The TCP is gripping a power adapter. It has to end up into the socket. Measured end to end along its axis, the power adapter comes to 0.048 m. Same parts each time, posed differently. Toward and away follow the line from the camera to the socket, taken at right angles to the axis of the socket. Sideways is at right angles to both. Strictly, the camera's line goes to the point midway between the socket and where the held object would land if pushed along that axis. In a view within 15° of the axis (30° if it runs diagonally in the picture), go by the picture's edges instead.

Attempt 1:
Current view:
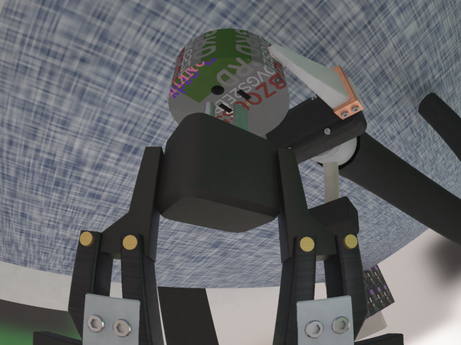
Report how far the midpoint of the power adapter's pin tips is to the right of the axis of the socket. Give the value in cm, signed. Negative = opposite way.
-0.2

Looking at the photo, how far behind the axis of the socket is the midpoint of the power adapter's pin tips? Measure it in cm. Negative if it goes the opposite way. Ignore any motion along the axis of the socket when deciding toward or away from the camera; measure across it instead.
-0.5

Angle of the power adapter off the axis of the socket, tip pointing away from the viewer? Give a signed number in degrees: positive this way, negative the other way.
-0.7

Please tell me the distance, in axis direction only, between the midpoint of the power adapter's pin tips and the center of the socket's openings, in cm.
1.4 cm

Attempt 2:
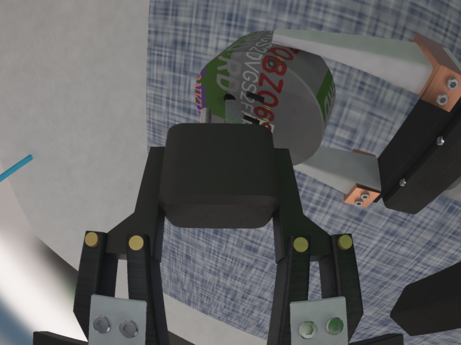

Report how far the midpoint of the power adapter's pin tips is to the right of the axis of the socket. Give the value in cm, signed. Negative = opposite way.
-0.5

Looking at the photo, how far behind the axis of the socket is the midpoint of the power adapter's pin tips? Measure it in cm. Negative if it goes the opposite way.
0.7

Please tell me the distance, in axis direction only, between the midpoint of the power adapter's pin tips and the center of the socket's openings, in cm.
0.5 cm

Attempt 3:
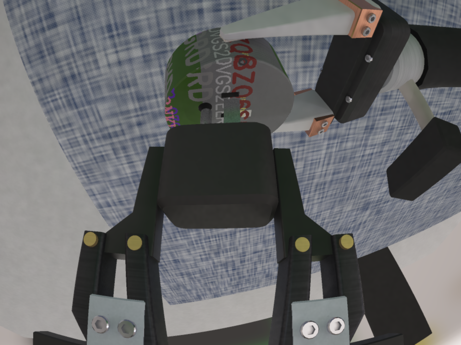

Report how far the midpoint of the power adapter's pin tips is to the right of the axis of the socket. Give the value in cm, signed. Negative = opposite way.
0.0

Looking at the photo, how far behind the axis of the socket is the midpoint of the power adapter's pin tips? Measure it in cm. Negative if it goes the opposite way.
-0.2

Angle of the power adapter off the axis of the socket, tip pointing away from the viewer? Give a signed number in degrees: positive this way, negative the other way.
1.2

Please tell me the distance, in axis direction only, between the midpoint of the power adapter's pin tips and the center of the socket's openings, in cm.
0.5 cm

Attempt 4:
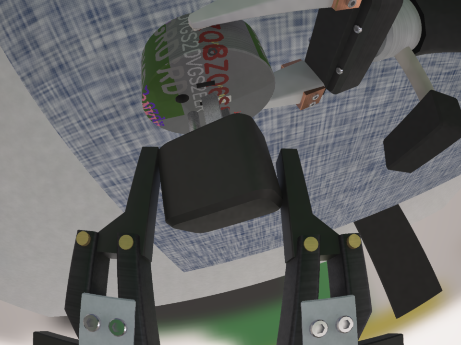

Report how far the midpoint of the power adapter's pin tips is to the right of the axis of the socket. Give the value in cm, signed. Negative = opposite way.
0.3

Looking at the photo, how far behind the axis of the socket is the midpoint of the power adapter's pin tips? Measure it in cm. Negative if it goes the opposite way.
0.1

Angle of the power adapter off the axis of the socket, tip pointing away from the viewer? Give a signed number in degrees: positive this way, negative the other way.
2.6

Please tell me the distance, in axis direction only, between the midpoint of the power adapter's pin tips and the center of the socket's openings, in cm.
0.7 cm

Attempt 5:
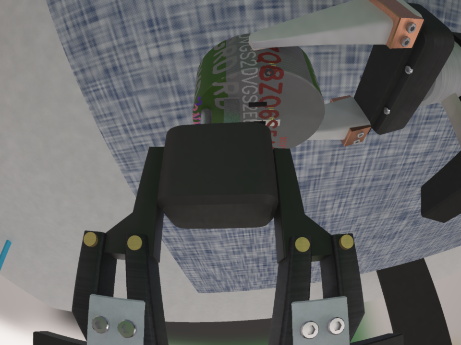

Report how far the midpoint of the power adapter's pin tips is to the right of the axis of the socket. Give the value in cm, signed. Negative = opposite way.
-1.1

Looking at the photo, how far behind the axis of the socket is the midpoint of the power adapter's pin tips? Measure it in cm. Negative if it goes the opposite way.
-0.3

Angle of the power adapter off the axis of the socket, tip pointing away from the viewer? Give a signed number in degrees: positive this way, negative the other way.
1.8

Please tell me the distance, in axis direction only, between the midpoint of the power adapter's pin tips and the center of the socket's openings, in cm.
0.0 cm

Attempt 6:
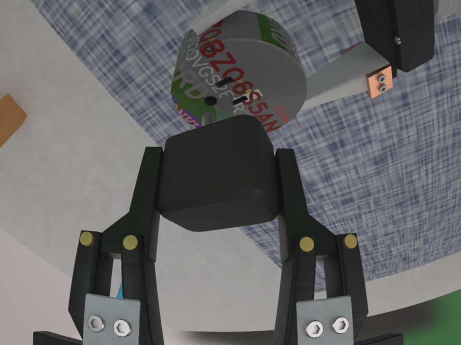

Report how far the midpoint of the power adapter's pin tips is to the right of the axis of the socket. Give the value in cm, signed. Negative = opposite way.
-0.1

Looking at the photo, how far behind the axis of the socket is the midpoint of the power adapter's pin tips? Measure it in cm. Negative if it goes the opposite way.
0.2

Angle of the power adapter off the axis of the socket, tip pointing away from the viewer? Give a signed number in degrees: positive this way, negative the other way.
0.0

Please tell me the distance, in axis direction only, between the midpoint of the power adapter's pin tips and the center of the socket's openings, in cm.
0.7 cm

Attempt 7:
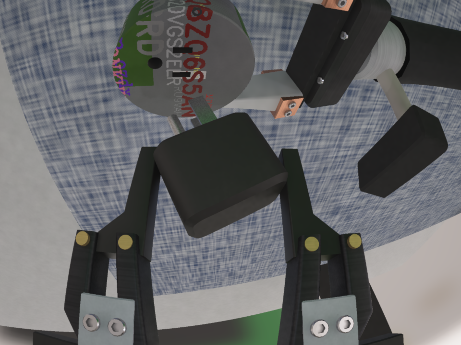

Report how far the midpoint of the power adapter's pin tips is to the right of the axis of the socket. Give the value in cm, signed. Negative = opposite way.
0.6

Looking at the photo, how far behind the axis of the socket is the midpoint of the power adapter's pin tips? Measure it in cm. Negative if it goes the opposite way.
1.6

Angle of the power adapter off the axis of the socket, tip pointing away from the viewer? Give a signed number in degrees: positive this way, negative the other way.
-0.8

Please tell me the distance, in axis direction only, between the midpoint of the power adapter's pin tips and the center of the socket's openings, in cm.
1.3 cm

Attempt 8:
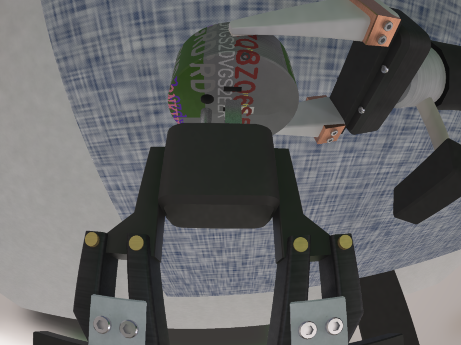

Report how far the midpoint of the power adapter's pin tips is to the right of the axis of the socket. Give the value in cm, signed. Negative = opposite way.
0.0

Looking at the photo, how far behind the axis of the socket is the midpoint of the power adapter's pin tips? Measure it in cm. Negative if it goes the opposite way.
0.0

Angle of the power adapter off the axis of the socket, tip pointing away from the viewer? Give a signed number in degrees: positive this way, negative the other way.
0.0

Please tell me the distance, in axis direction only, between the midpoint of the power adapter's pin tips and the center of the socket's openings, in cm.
0.7 cm
